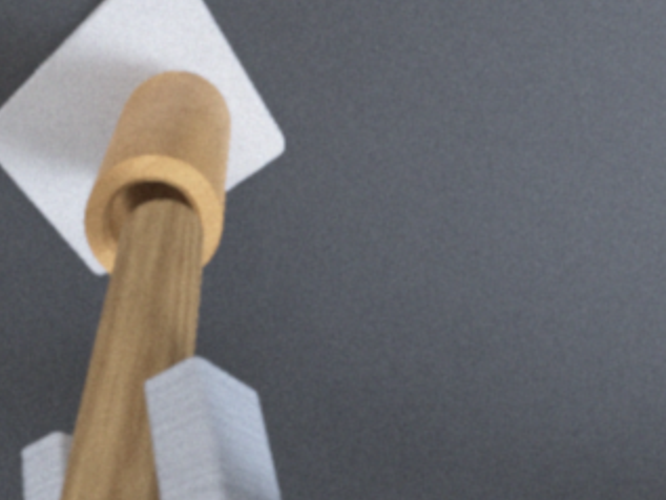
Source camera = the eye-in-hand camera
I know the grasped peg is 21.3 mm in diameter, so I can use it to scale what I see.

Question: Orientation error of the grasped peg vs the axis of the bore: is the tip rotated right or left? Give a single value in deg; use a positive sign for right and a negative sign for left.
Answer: -2

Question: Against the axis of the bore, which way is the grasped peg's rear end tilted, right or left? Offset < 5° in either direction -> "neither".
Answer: neither
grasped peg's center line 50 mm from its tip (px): (139,378)
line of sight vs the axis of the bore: 29°
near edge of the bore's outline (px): (160,184)
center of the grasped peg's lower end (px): (161,239)

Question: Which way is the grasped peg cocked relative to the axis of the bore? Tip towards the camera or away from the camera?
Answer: towards

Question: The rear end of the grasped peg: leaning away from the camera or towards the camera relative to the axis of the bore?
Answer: away
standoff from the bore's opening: 8.6 mm
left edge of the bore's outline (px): (108,218)
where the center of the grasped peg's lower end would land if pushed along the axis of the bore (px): (165,222)
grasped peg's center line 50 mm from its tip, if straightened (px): (134,365)
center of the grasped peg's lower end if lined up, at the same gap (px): (146,243)

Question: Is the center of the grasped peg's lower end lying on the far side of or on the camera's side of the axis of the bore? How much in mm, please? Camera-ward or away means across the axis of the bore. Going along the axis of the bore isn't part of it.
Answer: camera's side, 1.9 mm

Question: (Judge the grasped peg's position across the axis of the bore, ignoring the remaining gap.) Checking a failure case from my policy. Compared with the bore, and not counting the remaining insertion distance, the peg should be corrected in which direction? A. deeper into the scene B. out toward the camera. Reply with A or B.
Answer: A
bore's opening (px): (150,226)
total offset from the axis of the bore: 4.0 mm
